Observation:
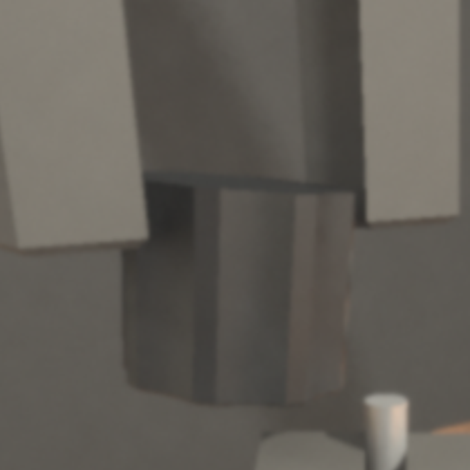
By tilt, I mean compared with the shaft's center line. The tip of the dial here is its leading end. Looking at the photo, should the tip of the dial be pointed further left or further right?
It should be pointed further right.
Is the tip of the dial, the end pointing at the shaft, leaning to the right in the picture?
No
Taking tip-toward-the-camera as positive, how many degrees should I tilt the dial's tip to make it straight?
-2 degrees
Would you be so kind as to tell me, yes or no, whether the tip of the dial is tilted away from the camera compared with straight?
No
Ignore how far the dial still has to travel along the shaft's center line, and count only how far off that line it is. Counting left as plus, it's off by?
19.1 mm
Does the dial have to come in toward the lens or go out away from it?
in
